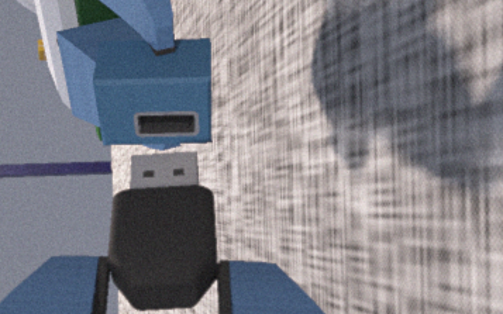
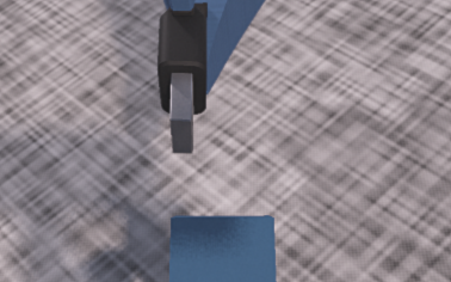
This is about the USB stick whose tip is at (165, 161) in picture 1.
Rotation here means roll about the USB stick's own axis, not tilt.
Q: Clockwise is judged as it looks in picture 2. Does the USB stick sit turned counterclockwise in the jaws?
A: No

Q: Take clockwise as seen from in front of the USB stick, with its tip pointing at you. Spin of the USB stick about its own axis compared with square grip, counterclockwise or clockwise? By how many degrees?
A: Clockwise, 7°

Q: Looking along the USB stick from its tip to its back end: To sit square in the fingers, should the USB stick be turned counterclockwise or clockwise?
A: Counterclockwise

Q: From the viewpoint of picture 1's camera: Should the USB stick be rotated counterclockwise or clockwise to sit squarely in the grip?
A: Clockwise
